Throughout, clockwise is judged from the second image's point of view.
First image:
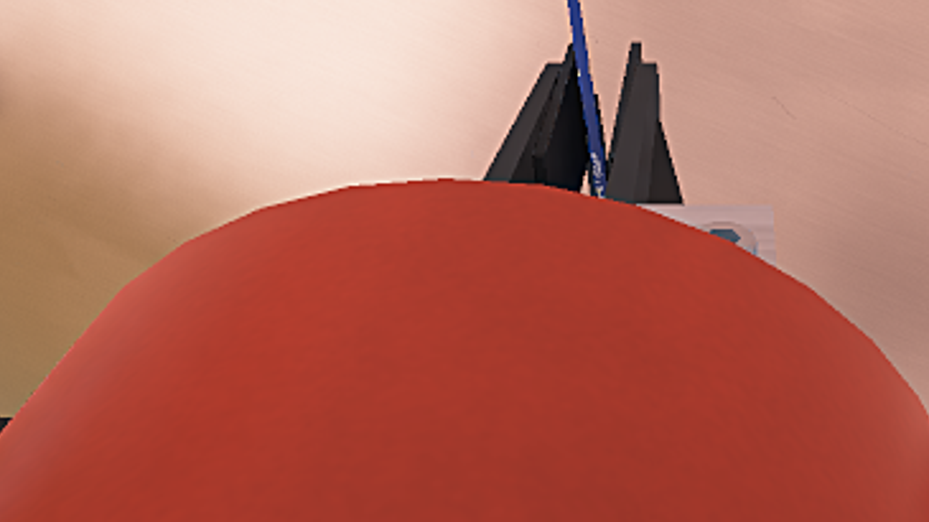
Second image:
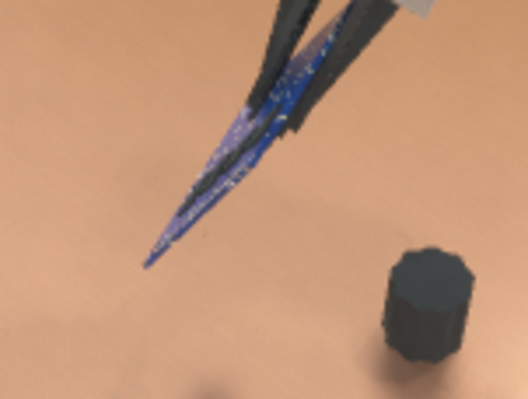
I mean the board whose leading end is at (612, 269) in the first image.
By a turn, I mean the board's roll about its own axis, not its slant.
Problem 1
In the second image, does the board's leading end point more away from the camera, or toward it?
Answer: toward
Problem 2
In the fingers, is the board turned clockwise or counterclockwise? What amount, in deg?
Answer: 11° clockwise
